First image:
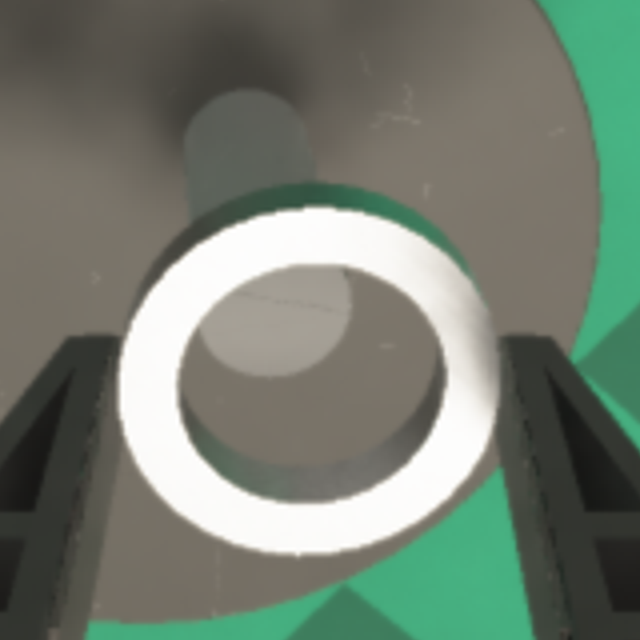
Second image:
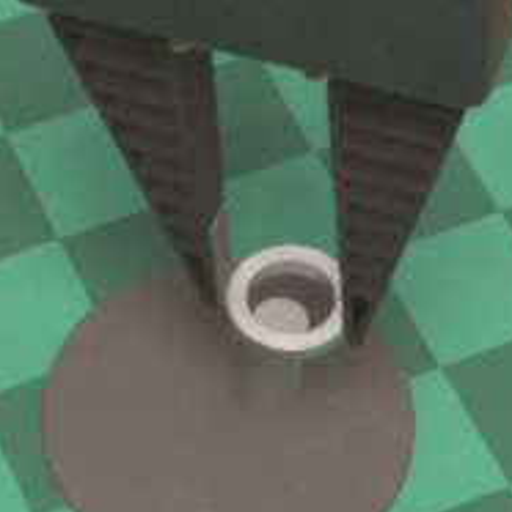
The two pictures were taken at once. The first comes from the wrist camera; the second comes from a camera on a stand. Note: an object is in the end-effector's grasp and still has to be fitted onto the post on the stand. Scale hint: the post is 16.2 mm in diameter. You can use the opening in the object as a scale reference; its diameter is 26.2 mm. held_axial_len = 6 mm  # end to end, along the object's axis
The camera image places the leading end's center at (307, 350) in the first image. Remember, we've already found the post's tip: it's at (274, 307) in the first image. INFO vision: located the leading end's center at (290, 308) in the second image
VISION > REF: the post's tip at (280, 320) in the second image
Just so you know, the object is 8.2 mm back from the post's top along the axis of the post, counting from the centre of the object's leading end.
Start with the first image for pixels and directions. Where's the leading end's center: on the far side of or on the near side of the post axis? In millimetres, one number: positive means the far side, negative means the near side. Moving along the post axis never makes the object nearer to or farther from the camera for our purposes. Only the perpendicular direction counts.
0.6

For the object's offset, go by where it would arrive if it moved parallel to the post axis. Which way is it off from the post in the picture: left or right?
Right

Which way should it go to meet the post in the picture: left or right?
Left
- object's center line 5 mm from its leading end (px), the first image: (311, 379)
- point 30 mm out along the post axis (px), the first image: (307, 492)
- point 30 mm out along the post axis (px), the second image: (287, 264)
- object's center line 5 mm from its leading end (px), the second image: (291, 299)
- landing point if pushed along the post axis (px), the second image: (288, 324)
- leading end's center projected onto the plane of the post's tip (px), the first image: (298, 307)

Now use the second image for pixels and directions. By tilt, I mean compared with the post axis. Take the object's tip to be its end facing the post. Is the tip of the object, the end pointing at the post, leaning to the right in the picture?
Yes

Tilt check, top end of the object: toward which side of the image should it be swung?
Right
